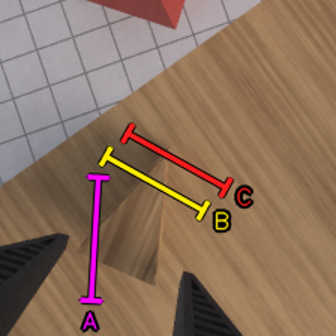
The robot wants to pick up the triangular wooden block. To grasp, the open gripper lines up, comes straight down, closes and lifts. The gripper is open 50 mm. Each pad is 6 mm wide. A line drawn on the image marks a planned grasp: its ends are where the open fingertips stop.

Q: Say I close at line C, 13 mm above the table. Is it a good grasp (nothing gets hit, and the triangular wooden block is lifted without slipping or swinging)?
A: Yes
